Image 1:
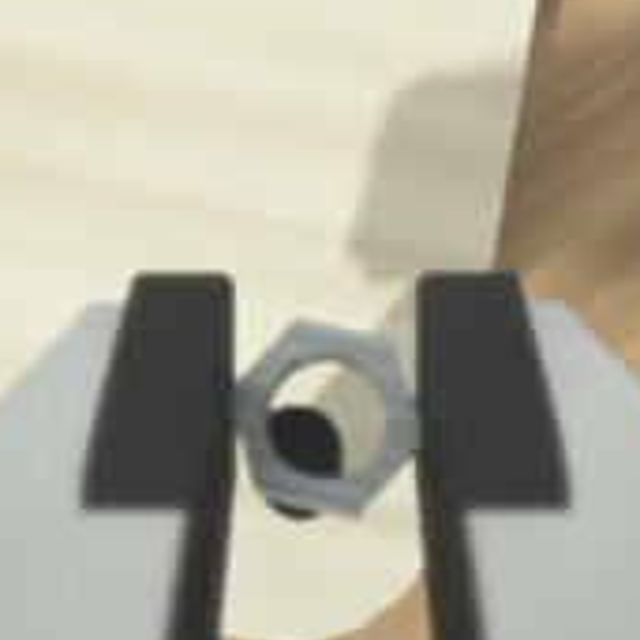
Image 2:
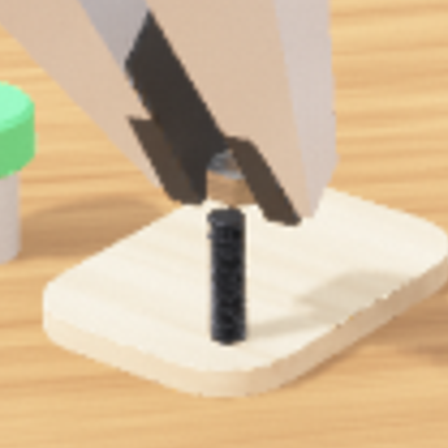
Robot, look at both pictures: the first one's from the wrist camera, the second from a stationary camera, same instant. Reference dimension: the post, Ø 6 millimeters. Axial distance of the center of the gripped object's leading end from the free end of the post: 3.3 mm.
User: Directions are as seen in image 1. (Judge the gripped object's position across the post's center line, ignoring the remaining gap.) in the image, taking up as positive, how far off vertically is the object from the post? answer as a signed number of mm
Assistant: +1 mm
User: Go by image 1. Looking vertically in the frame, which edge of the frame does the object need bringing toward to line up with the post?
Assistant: The bottom edge
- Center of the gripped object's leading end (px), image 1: [327, 423]
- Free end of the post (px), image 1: [294, 453]
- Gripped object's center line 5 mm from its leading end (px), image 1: [324, 414]
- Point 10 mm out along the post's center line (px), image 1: [291, 438]
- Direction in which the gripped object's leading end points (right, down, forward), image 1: [0.03, 0.37, 0.93]
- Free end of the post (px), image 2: [226, 214]
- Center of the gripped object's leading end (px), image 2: [242, 194]
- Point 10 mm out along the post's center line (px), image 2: [225, 155]
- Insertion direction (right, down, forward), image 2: [0.01, 0.91, 0.41]
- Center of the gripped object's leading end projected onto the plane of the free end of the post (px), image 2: [242, 213]
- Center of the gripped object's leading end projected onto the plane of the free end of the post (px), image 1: [327, 428]
